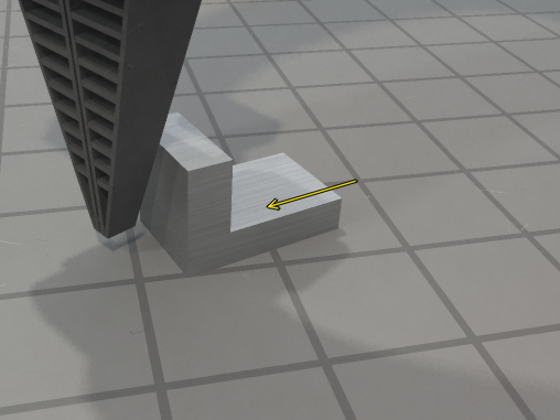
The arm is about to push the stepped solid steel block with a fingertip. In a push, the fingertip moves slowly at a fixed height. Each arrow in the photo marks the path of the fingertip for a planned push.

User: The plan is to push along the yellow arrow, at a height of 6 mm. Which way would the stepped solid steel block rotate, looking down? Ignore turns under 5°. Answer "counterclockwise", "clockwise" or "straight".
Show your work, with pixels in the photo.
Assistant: The push goes from (355, 180) to (268, 206).
In the photo, it goes mostly left.
The center of mass is at (221, 198). Projected to the push's height, it's at (220, 218).
The push's line passes through the center of mass.
Pushing left, through the center of mass, slides it with almost no turn.
Answer: straight
